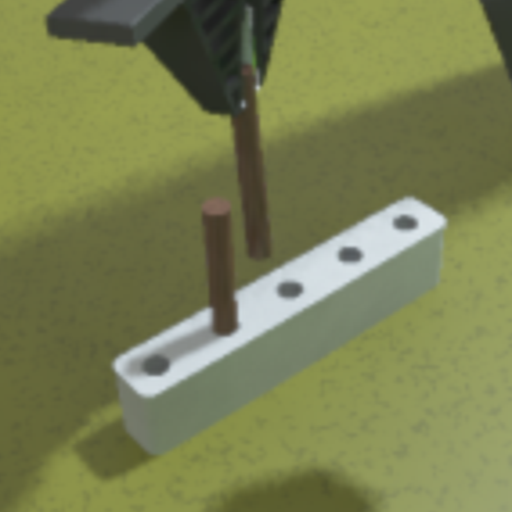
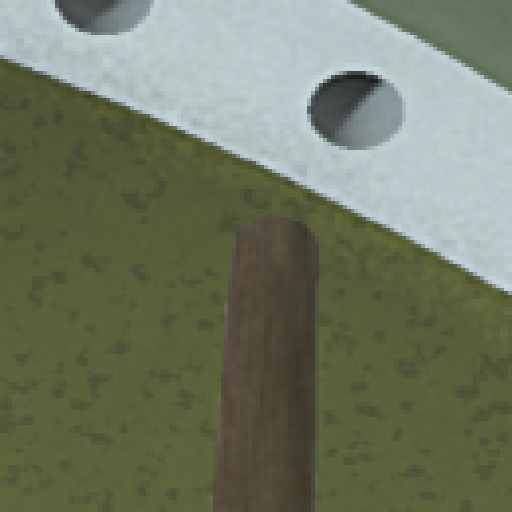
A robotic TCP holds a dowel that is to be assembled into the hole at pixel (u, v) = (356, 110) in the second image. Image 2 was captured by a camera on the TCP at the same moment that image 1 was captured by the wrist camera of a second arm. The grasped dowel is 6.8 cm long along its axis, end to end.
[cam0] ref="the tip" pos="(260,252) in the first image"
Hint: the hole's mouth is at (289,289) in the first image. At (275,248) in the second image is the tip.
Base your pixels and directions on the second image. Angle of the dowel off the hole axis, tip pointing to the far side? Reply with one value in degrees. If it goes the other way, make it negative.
-2
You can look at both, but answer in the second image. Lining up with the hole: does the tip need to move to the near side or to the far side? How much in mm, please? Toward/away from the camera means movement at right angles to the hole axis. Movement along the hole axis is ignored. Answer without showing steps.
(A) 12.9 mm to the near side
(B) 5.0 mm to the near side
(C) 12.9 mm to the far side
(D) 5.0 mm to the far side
A
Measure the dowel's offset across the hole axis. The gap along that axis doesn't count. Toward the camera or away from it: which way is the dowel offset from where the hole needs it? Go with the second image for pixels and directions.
Away
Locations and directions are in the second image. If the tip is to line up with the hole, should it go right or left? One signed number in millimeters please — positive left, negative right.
-6.5
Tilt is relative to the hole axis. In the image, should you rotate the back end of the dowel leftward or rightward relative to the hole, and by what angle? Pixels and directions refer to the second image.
Leftward, 2°
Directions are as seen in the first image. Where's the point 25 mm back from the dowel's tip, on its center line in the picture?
(253,189)
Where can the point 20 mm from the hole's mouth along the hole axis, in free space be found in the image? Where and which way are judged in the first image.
(288,240)
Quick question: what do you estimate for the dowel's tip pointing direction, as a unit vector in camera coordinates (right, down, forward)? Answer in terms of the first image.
[0.14, 0.76, 0.64]
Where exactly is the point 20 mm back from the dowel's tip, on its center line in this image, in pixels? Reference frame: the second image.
(268,386)
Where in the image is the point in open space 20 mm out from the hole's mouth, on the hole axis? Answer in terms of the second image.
(352,222)
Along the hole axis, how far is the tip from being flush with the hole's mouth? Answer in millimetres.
6.3 mm
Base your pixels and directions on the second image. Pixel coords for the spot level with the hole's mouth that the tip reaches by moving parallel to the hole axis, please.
(279,214)
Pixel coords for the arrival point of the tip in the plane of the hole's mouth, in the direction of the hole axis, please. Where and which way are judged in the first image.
(260,267)
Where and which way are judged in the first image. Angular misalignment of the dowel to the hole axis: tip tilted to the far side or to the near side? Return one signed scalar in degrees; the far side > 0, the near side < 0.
1
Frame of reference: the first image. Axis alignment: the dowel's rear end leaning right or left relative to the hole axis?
Left
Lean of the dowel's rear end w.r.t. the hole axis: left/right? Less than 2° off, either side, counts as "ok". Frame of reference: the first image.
Left
